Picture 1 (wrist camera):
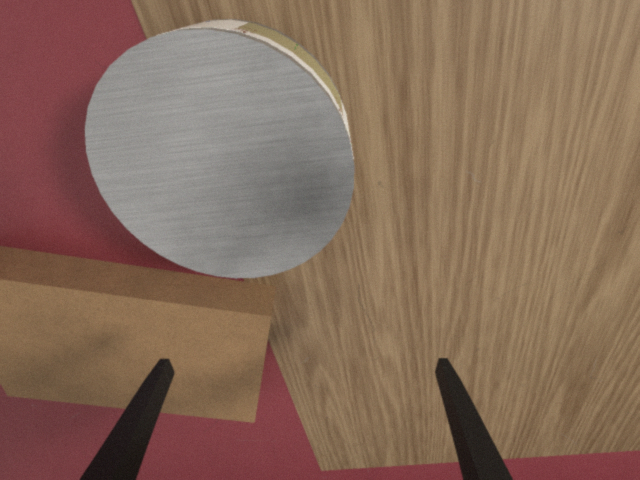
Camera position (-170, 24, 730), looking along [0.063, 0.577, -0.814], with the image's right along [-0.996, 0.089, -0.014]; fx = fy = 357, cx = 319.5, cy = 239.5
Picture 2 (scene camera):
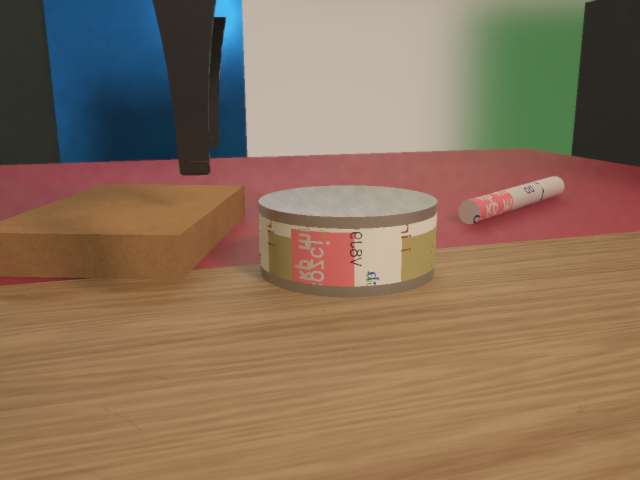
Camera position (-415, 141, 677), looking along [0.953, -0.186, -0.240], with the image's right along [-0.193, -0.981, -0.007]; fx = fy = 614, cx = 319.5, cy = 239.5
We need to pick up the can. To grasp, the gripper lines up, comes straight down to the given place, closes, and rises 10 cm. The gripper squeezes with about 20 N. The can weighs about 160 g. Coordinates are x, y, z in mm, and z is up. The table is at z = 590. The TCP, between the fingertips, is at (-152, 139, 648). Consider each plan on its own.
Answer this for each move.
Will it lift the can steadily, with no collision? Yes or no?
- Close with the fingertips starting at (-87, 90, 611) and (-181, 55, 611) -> Yes
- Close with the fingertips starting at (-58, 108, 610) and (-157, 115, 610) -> No
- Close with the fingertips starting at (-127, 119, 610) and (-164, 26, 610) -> Yes
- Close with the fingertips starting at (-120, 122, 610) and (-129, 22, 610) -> Yes
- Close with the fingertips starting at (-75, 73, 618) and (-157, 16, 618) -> No
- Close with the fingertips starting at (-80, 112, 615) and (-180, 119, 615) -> No
